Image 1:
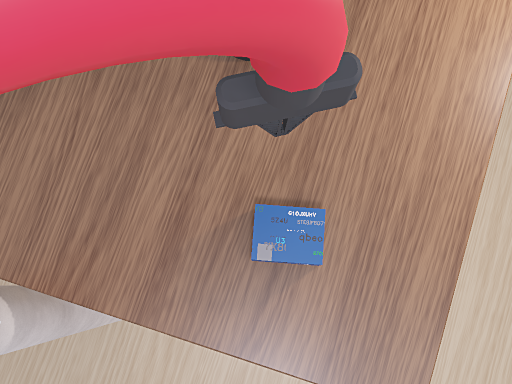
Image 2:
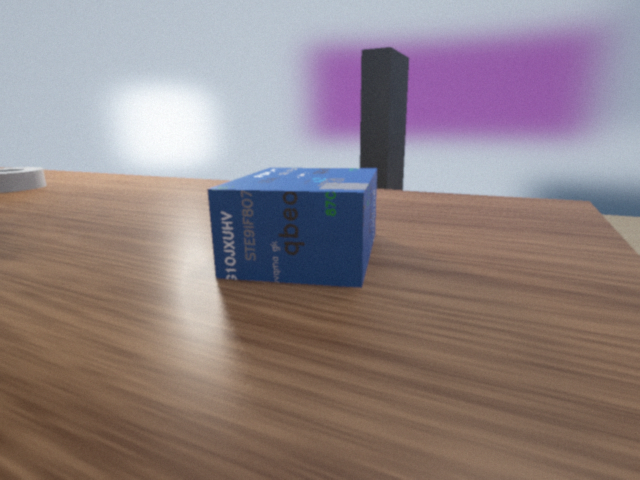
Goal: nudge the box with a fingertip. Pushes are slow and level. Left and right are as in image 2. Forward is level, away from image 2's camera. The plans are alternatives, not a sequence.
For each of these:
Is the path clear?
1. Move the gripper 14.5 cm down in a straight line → No.
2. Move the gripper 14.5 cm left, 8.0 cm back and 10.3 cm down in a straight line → Yes.
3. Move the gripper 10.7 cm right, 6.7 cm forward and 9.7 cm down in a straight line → Yes.
